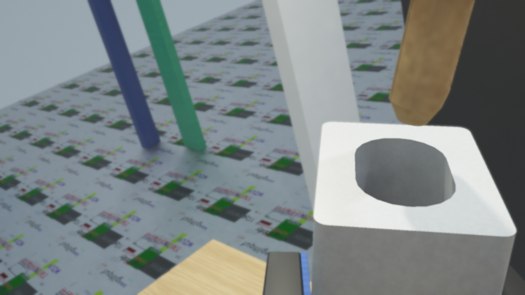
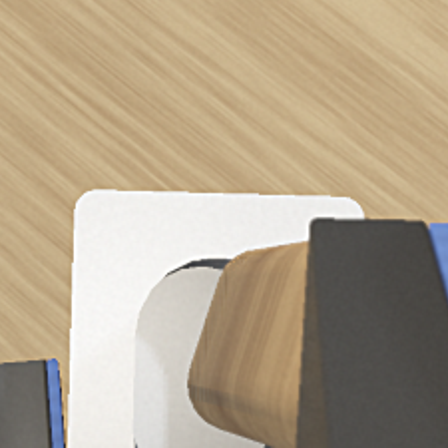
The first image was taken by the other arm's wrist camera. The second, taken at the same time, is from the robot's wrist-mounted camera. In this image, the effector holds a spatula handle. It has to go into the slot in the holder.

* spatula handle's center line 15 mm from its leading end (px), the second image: (270, 340)
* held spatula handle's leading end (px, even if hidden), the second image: (239, 338)
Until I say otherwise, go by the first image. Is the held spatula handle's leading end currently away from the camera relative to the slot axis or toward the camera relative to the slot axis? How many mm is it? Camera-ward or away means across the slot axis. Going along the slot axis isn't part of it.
5 mm away
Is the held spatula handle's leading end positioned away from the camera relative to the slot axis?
yes
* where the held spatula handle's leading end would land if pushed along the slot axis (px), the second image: (234, 338)
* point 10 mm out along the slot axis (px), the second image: (222, 388)
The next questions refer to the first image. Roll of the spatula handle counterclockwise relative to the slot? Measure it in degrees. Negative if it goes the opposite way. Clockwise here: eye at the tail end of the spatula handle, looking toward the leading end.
-18
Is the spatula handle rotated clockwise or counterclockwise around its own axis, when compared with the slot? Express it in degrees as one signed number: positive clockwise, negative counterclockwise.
18
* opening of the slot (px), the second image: (216, 385)
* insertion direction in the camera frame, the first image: [0.01, 0.90, 0.45]
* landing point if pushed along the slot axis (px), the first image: (409, 156)
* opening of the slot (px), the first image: (402, 168)
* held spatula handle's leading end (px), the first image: (414, 114)
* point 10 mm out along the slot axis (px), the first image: (408, 115)
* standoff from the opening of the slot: 8 mm
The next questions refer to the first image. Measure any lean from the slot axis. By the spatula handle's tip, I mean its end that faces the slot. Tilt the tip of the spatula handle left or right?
Right
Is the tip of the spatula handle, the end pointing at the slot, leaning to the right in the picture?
No
